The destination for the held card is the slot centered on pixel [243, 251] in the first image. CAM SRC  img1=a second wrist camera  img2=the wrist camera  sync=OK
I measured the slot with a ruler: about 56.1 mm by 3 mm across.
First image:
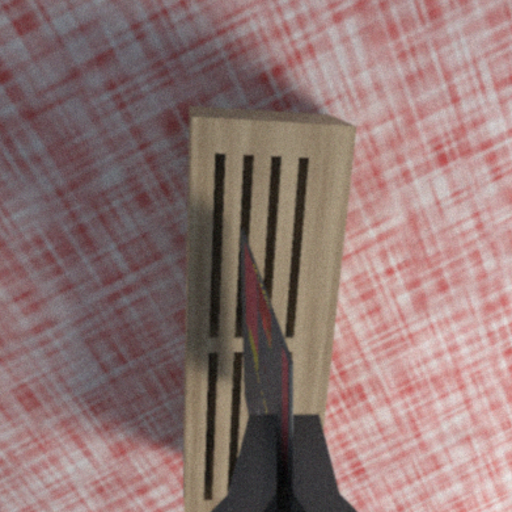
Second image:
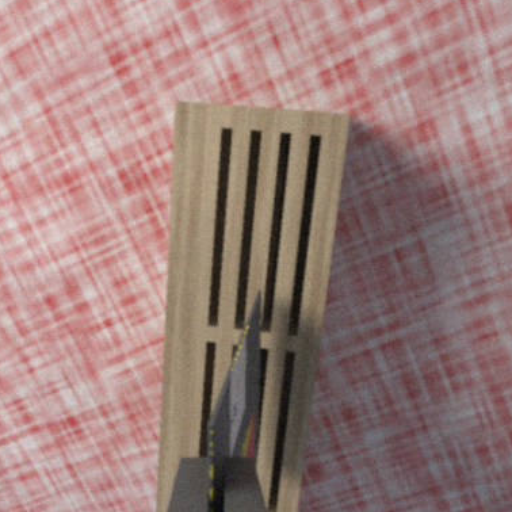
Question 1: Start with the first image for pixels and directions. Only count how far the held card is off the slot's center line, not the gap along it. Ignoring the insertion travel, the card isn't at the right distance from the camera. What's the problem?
It's too far from the camera.
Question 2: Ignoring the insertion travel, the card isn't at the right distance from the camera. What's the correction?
Bring it closer to the camera.
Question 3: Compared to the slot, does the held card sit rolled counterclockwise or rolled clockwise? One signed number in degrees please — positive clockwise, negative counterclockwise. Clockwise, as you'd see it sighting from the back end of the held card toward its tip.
-4
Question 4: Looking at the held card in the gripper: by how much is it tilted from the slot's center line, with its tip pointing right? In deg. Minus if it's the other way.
0
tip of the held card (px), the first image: (243, 315)
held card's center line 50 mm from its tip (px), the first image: (264, 398)
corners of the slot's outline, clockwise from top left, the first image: (243, 154), (254, 155), (244, 337), (234, 337)
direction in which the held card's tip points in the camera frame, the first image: [-0.16, -0.36, 0.92]
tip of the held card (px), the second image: (258, 378)
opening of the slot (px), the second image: (255, 432)
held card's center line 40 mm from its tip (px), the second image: (241, 441)
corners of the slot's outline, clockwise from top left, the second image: (258, 347), (269, 348), (252, 510), (242, 508)
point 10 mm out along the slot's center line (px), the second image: (251, 447)
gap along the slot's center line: 2.9 mm
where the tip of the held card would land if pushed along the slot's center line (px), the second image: (259, 374)
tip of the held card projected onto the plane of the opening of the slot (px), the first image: (242, 311)
